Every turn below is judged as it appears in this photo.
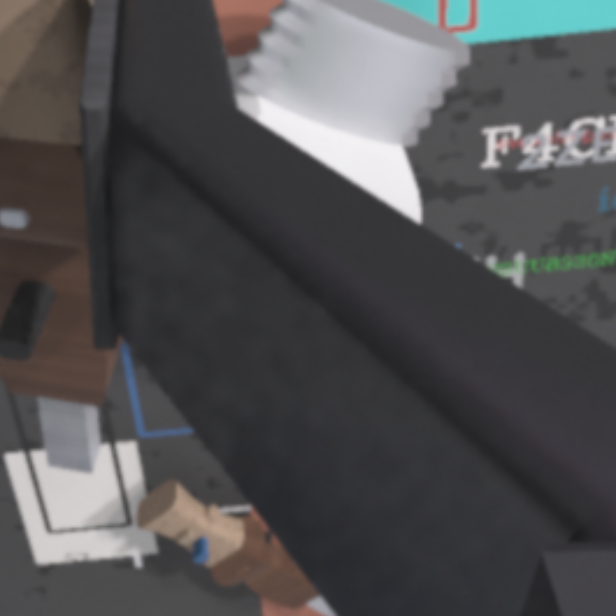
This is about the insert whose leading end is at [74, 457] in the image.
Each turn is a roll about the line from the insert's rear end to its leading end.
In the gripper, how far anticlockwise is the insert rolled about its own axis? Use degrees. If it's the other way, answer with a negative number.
-13
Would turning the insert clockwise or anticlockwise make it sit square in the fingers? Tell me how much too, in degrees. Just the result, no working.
Anticlockwise, 13°
